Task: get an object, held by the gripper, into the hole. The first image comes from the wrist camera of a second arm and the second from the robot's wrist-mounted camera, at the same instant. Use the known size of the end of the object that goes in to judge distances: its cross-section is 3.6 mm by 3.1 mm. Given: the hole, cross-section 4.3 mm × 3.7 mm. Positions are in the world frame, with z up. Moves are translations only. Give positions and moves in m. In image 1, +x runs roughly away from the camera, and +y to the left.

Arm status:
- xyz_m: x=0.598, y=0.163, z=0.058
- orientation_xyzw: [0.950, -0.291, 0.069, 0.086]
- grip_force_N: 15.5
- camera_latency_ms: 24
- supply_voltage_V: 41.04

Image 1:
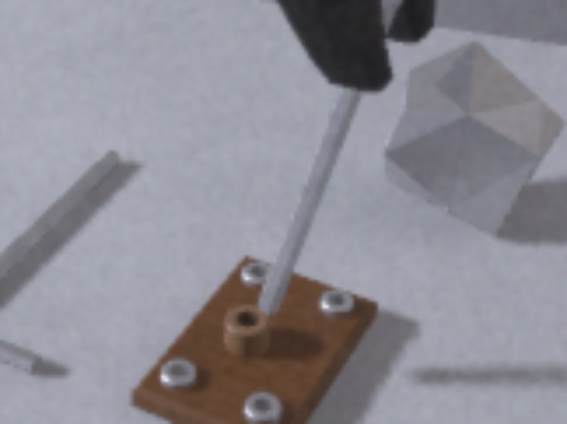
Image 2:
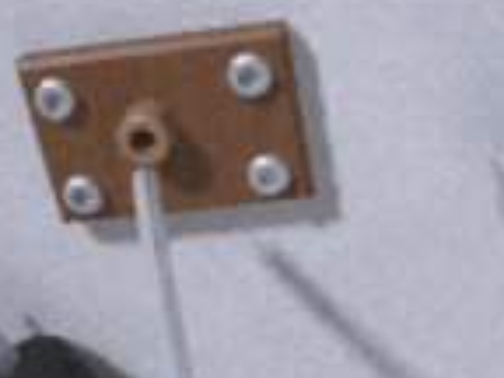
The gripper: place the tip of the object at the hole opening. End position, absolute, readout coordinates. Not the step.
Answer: x=0.600, y=0.166, z=0.055
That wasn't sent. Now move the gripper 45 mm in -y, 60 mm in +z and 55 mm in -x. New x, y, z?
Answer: x=0.543, y=0.118, z=0.118
